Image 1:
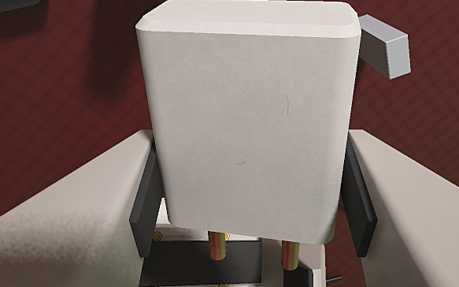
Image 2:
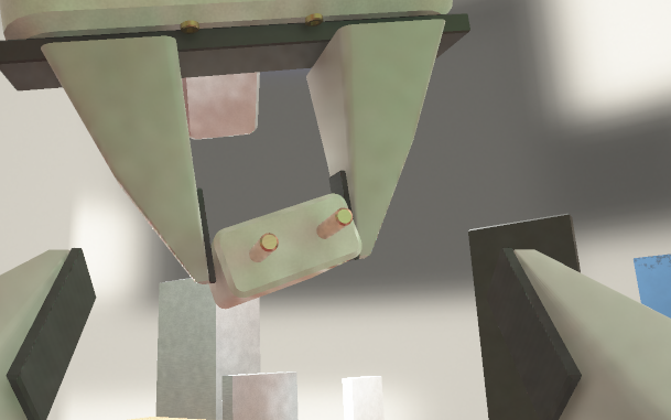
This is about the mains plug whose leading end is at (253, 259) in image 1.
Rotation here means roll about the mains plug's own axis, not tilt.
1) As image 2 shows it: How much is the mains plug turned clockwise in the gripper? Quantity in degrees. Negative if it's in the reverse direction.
-10
